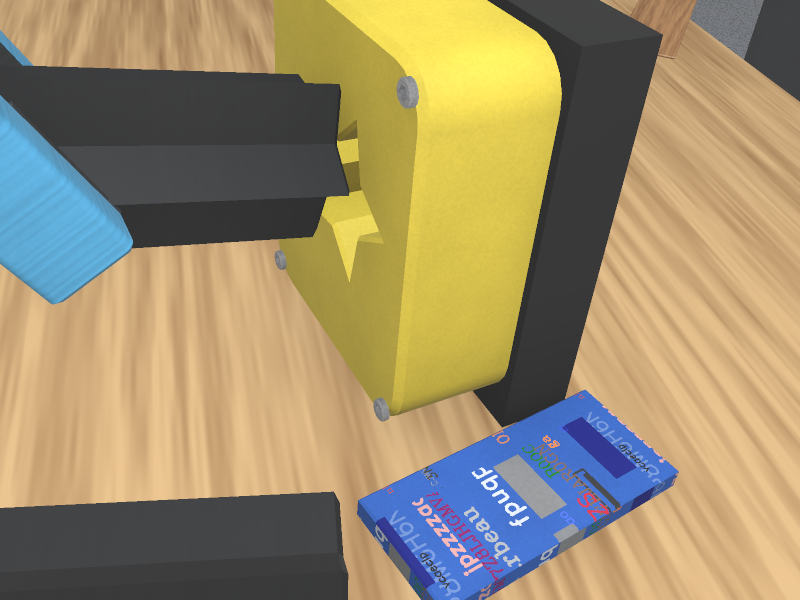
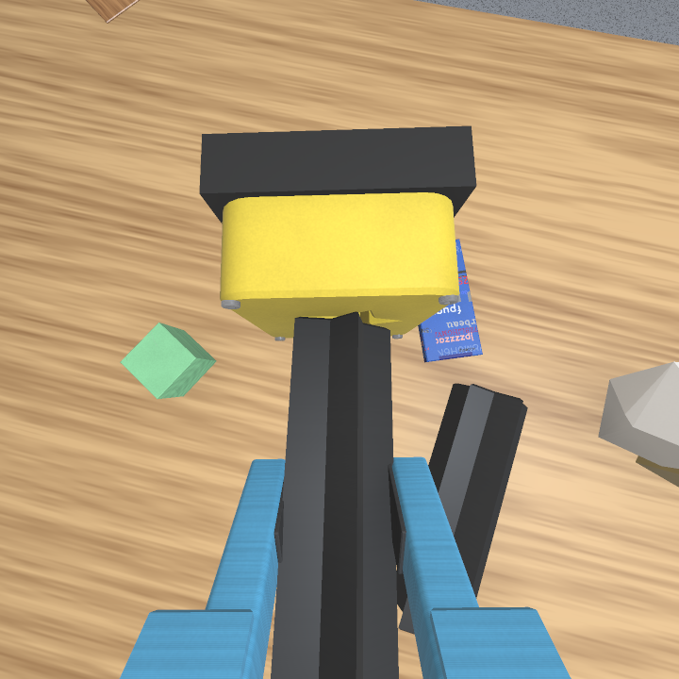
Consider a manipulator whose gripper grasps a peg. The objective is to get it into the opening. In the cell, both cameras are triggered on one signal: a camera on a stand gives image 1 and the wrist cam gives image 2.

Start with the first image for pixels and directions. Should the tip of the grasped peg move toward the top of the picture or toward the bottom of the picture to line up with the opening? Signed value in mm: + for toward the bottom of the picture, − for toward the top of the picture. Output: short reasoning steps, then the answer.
Tip at (319, 151), opening at (340, 191)
Gap along the axis ≈ 3.6 mm
Pushed straight in, it lands at (333, 149)
Its miss has a component of 42.6 px toward the top of the picture
Scale that way ≈ 4.2 px/mm
Offset = 42.6 / 4.2 = 10.1 mm
So: 10.1

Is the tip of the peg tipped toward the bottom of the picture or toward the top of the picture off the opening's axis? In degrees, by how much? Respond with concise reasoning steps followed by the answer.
Tip at (319, 151)
50 mm back along its center line: (100, 154)
If it were straight, that would be at (104, 190)
The difference has a component of 35.9 px toward the top of the picture
At about 4.81 px/mm, that's 35.9 / 4.81 = 7.5 mm
Its back end leans asin(7.5 / 50) = 9° that way, so its tip points toward the bottom of the picture
So: Down, 9°

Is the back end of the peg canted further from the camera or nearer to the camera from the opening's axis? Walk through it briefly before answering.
If it were straight, the peg would be seen about 69° from end-on
It's seen about 67° from end-on
Its back end leans 69 - 67 = 2° nearer to the camera, so its tip points further from the camera
So: Nearer
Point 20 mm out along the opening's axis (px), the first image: (261, 207)
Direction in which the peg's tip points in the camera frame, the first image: [0.88, -0.09, 0.46]
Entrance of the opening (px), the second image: (348, 321)
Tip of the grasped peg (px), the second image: (339, 326)
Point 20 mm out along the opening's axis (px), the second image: (350, 367)
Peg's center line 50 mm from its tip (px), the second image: (336, 456)
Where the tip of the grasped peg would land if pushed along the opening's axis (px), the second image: (339, 317)

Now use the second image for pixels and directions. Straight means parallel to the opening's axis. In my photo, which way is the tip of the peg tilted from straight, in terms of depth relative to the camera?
Away from the camera

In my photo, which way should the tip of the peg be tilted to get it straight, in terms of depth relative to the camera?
Toward the camera
